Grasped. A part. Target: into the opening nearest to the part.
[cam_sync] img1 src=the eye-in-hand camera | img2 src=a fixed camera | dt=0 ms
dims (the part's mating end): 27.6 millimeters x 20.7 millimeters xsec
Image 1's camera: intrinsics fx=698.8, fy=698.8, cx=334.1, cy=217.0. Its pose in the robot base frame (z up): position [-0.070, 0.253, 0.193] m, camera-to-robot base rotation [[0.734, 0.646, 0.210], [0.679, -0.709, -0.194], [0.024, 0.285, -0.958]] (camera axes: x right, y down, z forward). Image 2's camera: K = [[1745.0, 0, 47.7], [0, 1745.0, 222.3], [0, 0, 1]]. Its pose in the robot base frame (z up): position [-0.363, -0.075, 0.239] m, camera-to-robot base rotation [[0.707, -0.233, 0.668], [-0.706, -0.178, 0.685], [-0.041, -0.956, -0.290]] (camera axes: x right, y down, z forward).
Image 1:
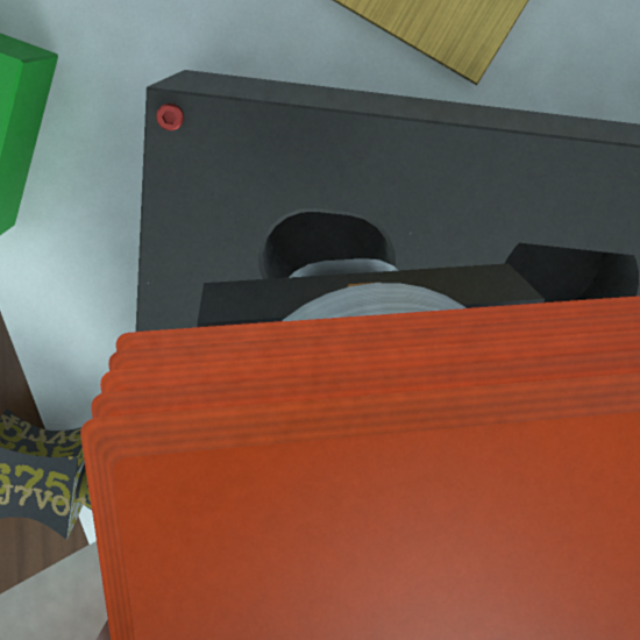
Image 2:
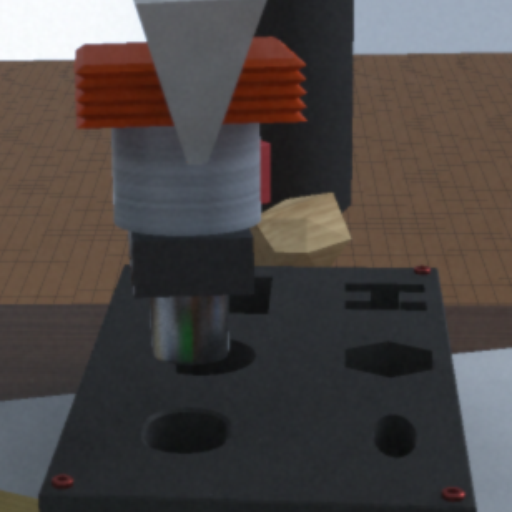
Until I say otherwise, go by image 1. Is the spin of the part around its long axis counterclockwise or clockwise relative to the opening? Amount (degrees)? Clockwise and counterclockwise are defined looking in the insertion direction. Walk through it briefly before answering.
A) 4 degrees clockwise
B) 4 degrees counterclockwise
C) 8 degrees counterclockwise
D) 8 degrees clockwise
Across its tip, its midline runs from [277, 311] to [408, 302]
Matched to the opening, that would run from [278, 302] to [407, 311]
So it's rolled about 8° counterclockwise
=> C
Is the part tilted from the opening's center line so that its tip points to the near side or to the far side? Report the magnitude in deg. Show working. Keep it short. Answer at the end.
Tip at [343, 306]
50 mm back along its center line: [394, 465]
If it were straight, that would be at [358, 466]
The difference has a component of 2.0 px to the far side
At about 6.71 px/mm, that's 2.0 / 6.71 = 0.3 mm
Its tail end leans asin(0.3 / 50) = 0° that way
=> 0 degrees
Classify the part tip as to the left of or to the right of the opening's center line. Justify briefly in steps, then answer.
Tip at [343, 306], opening at [327, 261]
Gap along the axis ≈ 21.8 mm
Pushed straight in, it lands at [340, 267]
Its miss has a component of 12.8 px right
Scale that way ≈ 4.43 px/mm
Offset = 12.8 / 4.43 = 2.9 mm
=> right
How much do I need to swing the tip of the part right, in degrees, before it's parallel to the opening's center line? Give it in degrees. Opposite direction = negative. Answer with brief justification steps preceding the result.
Tip at [343, 306]
50 mm back along its center line: [394, 465]
If it were straight, that would be at [358, 466]
The difference has a component of 36.4 px right
At about 7.83 px/mm, that's 36.4 / 7.83 = 4.6 mm
Its tail end leans asin(4.6 / 50) = 5° that way, so its tip points left
=> +5
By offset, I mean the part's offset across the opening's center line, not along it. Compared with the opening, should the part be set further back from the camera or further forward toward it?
Further forward
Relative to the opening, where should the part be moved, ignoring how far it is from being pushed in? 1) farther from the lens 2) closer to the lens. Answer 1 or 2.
2
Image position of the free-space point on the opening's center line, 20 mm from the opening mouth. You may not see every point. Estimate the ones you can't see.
[328, 296]
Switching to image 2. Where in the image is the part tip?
[190, 351]
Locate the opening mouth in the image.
[186, 429]
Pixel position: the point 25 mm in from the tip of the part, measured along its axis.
[188, 261]
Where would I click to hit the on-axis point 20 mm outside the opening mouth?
[185, 361]
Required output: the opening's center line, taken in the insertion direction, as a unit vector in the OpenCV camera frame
[0.04, 0.96, 0.29]
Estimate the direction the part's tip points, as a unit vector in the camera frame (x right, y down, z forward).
[0.04, 0.98, 0.20]
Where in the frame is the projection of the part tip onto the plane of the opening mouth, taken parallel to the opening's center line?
[191, 425]
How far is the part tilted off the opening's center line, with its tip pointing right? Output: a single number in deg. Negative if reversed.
0
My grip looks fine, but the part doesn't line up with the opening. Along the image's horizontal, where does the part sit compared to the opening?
To the right of it.
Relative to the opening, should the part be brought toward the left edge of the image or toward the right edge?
It should be brought toward the left edge.
